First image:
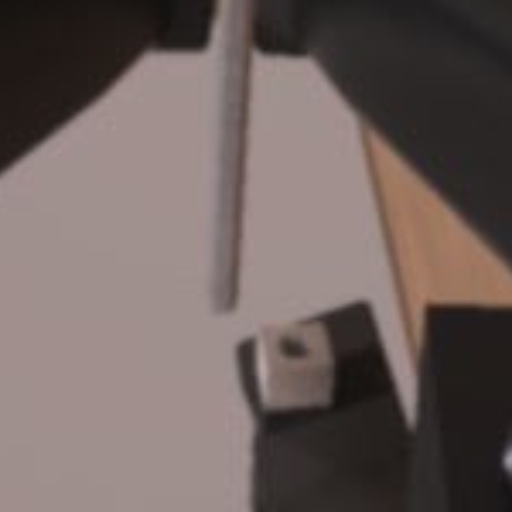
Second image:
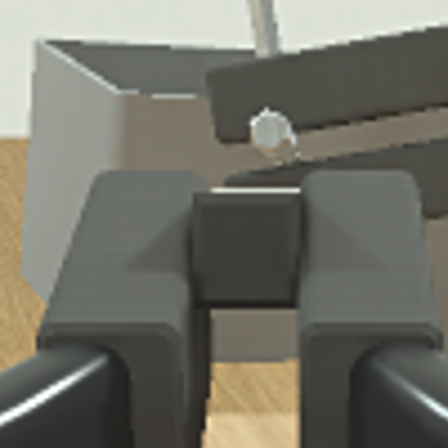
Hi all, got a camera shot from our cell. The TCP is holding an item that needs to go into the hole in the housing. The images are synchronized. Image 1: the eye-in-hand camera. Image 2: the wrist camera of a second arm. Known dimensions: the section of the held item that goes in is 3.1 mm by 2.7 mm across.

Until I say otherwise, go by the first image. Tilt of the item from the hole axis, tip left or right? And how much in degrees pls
1° left

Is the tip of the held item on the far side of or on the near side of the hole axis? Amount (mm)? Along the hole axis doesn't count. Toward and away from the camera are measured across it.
1.9 mm to the near side

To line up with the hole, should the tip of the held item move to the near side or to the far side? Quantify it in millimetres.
1.9 mm to the far side

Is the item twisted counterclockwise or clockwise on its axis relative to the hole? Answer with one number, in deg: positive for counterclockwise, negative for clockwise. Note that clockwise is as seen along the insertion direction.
-10

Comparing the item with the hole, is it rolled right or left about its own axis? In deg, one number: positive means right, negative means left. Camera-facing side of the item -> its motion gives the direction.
-10
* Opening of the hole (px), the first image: [295, 345]
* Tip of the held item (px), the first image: [221, 305]
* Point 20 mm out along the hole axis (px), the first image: [306, 176]
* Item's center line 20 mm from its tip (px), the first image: [231, 128]
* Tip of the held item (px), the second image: [269, 130]
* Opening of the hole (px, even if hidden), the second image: [258, 237]
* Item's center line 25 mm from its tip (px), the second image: [278, 142]
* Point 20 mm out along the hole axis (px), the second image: [266, 229]
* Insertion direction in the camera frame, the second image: [0.00, 0.08, -1.00]
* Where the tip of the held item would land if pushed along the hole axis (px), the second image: [267, 128]
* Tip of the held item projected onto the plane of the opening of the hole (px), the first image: [219, 356]
